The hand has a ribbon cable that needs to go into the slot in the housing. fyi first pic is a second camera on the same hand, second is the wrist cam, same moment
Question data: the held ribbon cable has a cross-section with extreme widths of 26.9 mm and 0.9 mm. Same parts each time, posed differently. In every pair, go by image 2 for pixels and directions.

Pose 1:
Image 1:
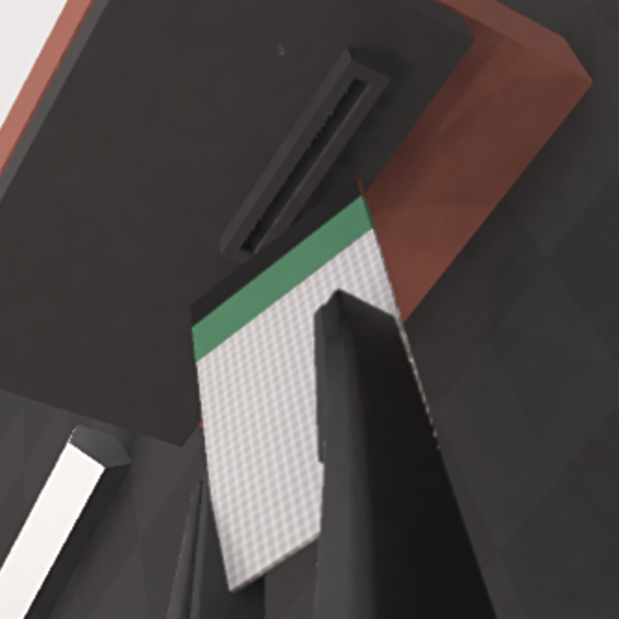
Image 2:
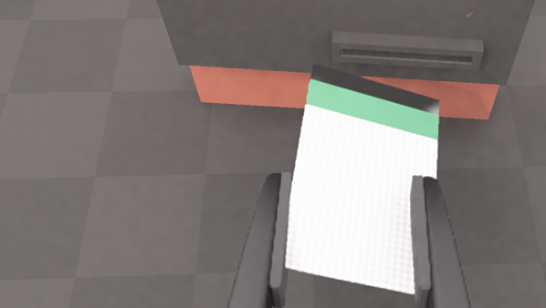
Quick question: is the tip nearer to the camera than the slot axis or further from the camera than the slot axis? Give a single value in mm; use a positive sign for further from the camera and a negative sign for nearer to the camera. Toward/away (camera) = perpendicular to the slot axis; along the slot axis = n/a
-2.5
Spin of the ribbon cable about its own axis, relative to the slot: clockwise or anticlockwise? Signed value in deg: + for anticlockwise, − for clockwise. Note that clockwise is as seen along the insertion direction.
-17
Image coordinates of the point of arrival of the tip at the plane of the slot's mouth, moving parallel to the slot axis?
[379, 47]

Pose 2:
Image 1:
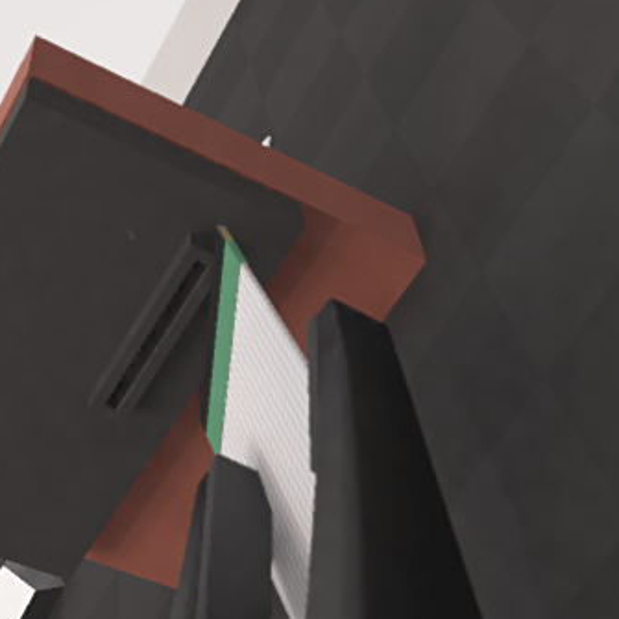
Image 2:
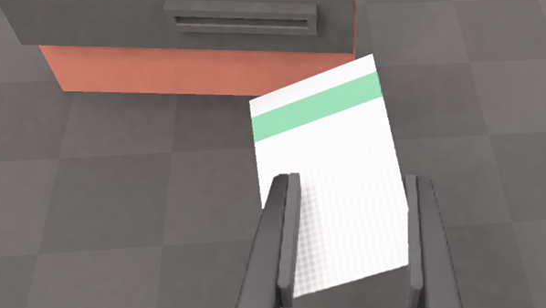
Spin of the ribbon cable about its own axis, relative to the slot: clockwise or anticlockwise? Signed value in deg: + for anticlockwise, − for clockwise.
23
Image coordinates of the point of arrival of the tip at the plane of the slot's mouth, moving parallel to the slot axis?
[314, 23]

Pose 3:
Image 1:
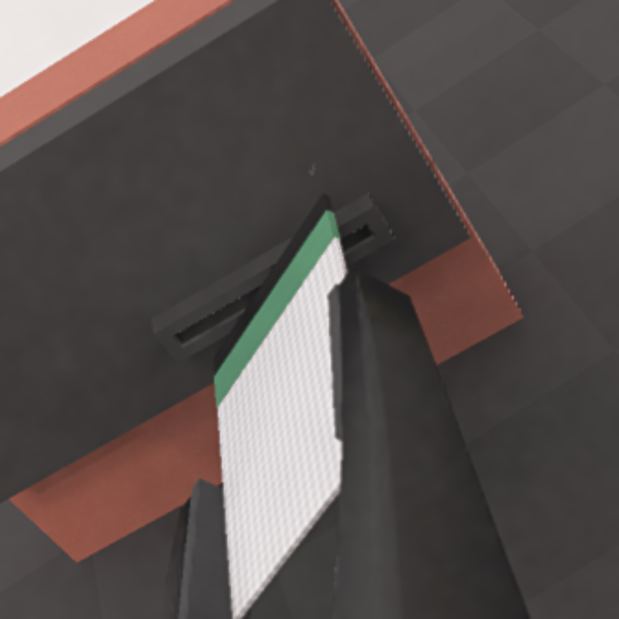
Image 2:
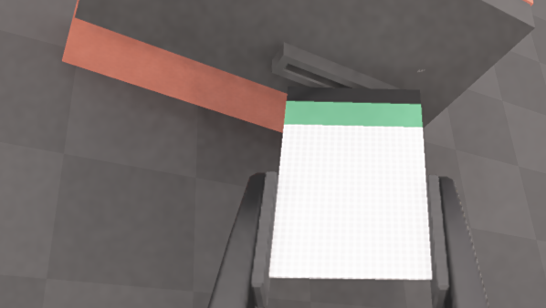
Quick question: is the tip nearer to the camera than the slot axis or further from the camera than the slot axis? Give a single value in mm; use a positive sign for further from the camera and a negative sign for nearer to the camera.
-1.5
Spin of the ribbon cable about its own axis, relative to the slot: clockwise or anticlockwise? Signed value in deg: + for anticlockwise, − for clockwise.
29
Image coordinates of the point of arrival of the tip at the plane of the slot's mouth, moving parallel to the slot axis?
[354, 85]

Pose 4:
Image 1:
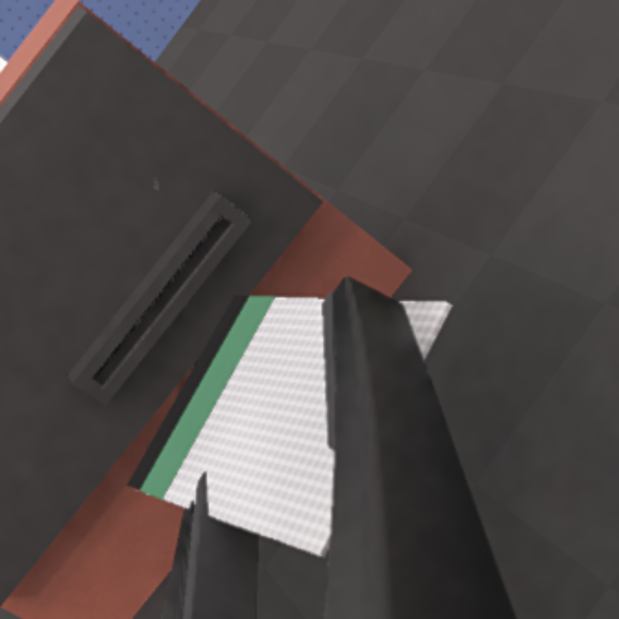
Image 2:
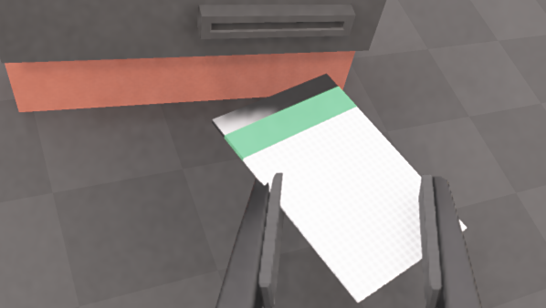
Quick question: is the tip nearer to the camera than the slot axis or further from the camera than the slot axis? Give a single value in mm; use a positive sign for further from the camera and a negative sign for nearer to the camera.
1.2
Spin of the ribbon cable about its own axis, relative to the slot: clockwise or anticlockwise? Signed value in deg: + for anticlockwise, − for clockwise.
0
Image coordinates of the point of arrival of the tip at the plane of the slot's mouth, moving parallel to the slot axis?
[254, 39]

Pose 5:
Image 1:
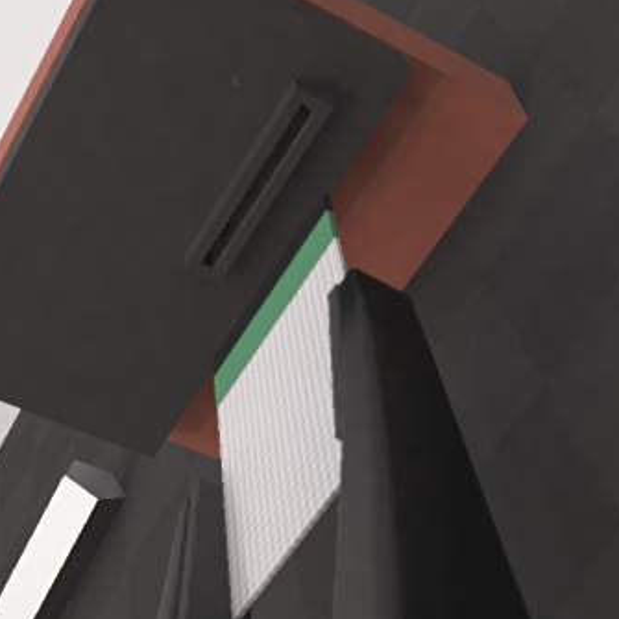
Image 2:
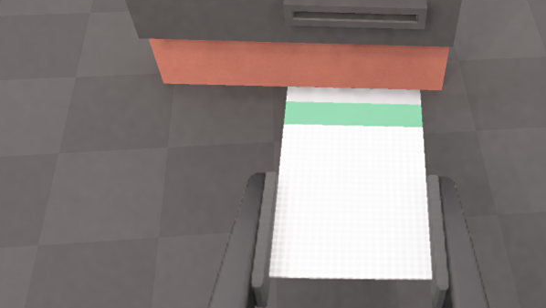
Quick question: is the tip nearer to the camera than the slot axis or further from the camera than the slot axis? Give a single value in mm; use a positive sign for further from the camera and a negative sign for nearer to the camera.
0.0
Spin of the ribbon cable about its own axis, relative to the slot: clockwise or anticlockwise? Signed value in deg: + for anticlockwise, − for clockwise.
0
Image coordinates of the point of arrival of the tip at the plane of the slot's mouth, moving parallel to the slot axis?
[355, 17]

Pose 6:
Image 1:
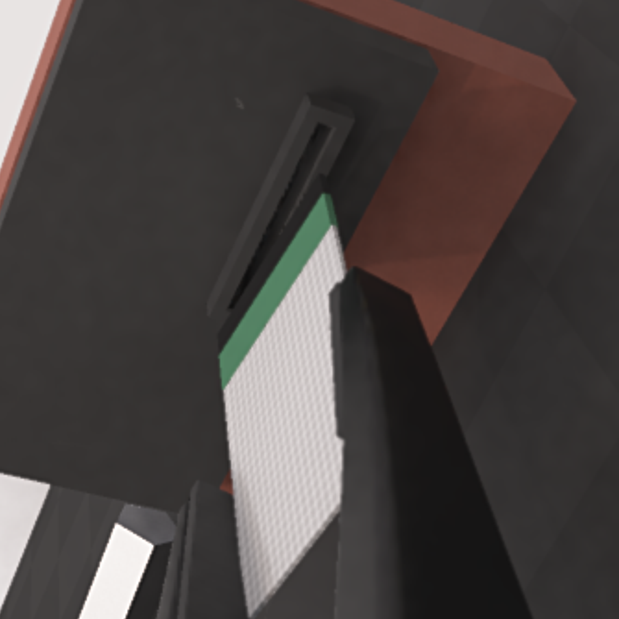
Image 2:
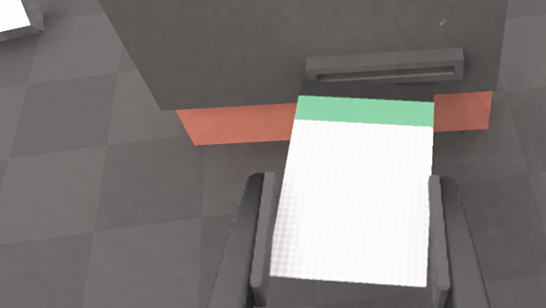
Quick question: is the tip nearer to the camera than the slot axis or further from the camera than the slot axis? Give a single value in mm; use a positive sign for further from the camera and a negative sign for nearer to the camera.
0.1
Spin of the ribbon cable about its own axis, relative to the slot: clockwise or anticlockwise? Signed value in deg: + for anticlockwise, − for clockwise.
-3
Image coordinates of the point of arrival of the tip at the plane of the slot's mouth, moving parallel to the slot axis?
[367, 74]
